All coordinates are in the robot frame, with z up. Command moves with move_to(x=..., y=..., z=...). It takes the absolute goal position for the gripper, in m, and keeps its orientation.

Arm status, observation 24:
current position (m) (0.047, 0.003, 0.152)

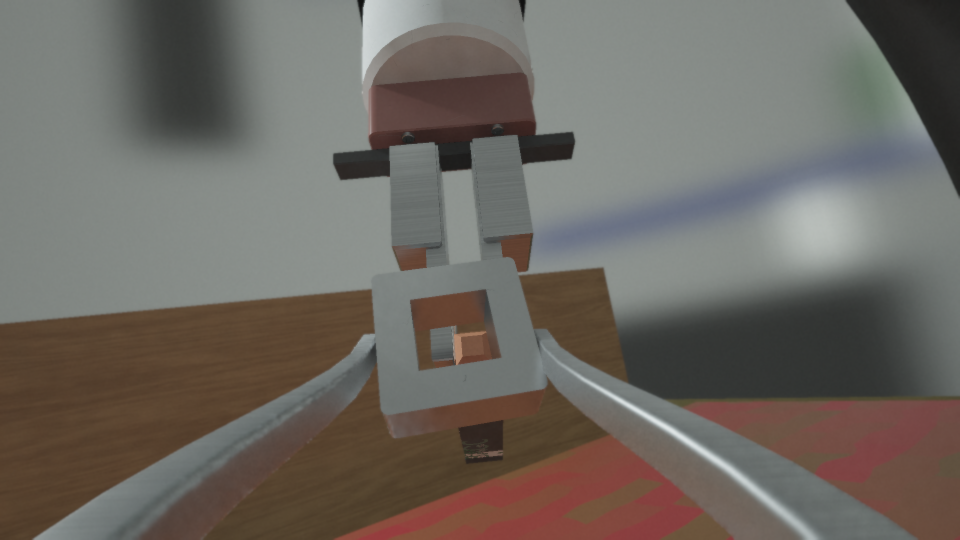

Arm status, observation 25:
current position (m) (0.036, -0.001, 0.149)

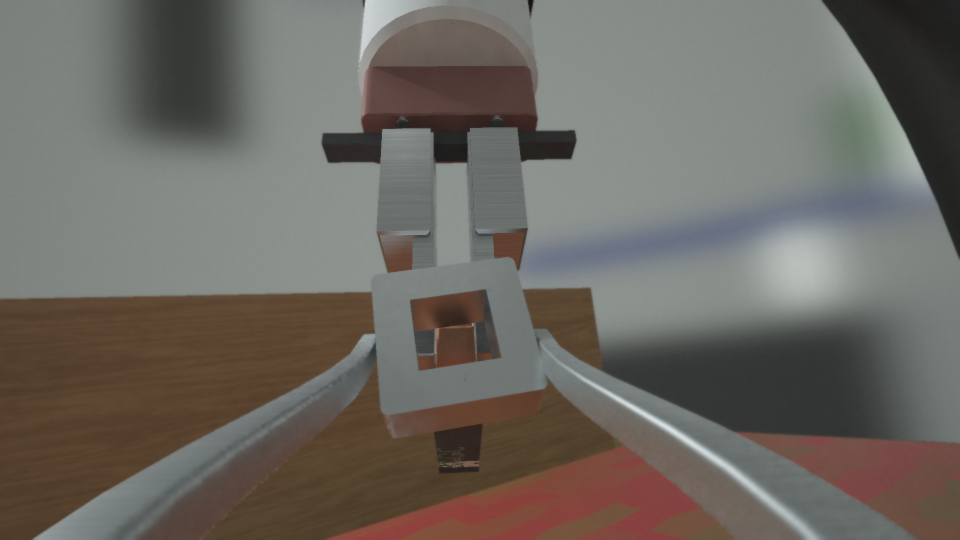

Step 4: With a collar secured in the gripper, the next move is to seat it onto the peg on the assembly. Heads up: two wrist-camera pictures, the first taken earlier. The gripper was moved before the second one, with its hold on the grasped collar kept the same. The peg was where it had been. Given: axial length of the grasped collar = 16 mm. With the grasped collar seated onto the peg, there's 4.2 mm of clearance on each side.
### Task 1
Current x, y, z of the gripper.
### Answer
(0.036, -0.001, 0.149)
